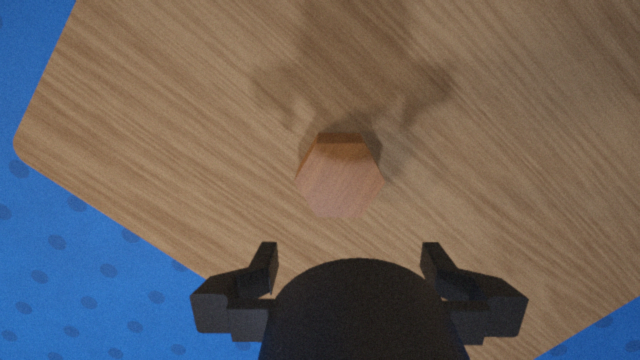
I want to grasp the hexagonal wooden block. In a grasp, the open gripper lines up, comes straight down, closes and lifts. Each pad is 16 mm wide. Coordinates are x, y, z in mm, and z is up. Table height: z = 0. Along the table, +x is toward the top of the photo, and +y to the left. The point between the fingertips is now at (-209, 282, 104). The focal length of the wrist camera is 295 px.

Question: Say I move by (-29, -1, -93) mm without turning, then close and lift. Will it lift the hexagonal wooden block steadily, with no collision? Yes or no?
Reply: No

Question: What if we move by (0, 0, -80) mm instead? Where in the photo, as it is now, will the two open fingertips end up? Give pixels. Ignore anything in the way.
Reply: (294, 195) and (392, 195)

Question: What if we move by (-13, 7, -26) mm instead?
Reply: (274, 246) and (396, 246)

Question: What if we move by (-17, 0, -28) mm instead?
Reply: (286, 250) and (405, 250)

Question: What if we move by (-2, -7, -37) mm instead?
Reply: (296, 225) and (415, 225)
